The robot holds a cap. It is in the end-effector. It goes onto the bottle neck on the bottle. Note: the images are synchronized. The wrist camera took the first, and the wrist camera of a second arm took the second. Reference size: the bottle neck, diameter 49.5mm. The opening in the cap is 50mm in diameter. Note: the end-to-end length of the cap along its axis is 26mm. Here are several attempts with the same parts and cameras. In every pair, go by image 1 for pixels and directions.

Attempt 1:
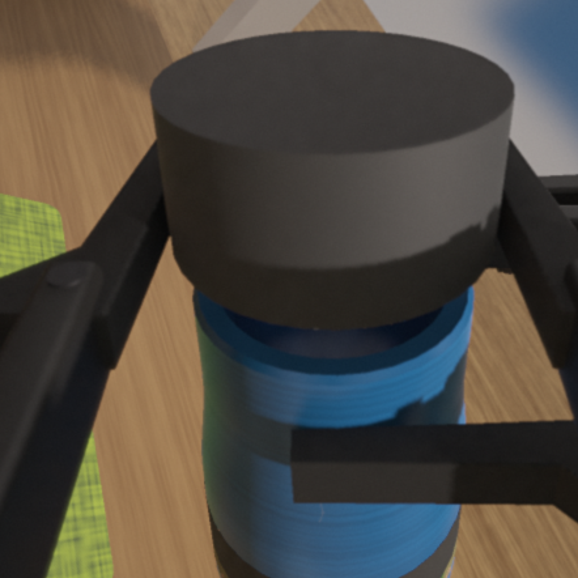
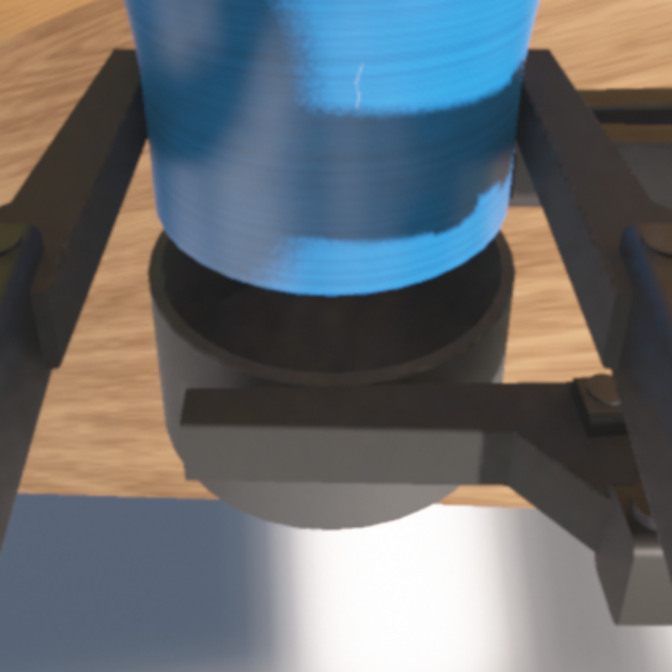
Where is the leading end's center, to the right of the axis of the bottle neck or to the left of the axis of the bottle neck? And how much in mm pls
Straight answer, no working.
0.0 mm

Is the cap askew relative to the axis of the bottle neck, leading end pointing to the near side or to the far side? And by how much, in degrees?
0°

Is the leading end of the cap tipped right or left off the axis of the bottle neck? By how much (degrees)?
0°

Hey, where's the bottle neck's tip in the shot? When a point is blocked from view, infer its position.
(332, 275)

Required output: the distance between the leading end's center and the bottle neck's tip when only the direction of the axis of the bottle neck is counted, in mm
11.0

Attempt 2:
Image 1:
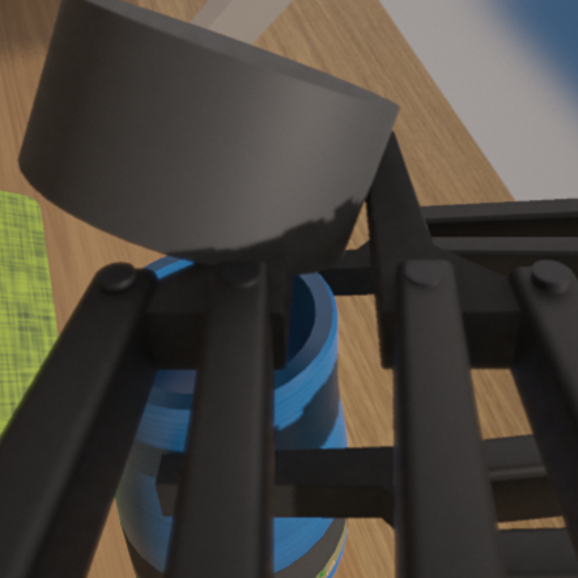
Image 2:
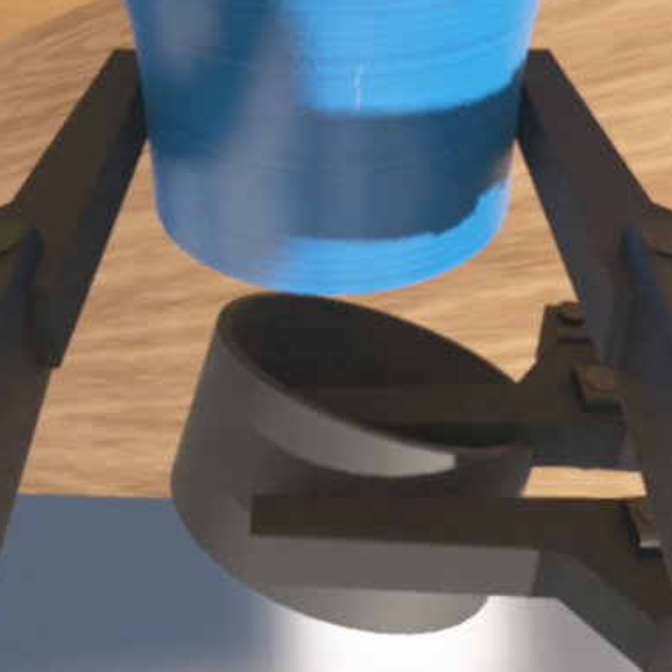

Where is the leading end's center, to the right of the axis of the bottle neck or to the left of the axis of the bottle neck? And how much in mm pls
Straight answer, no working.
1.5 mm left

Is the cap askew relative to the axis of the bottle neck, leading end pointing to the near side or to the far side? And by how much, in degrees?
13° to the near side

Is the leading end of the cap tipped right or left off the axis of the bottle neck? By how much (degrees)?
24° left

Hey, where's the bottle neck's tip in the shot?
(215, 313)

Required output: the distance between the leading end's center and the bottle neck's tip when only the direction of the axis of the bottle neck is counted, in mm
32.2

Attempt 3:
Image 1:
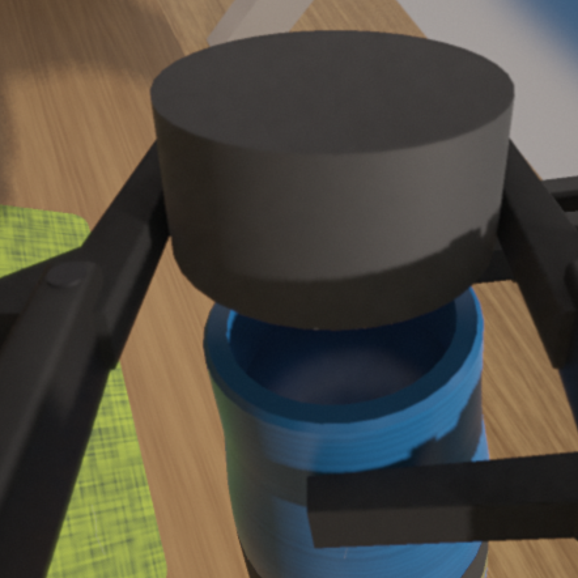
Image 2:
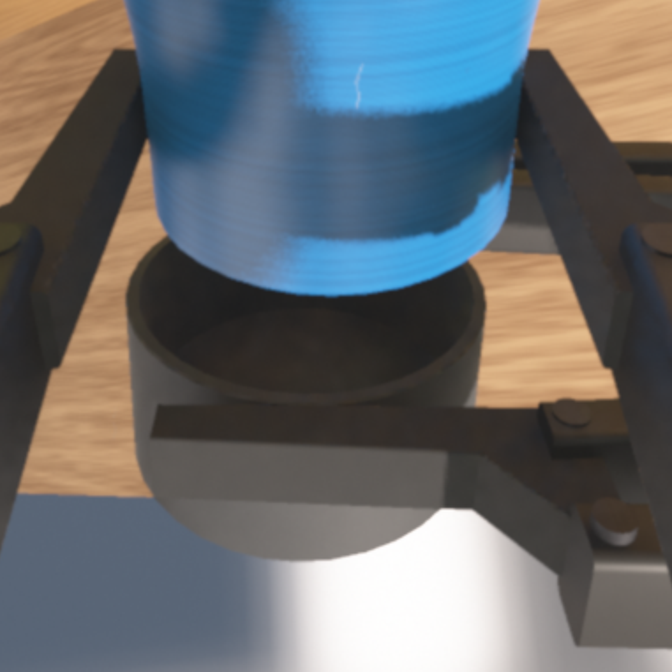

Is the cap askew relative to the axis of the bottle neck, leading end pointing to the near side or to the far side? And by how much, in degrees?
2° to the near side

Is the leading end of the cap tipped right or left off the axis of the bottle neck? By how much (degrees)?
5° left

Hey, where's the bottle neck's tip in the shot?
(340, 311)

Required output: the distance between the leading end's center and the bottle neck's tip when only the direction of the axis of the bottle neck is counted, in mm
16.5
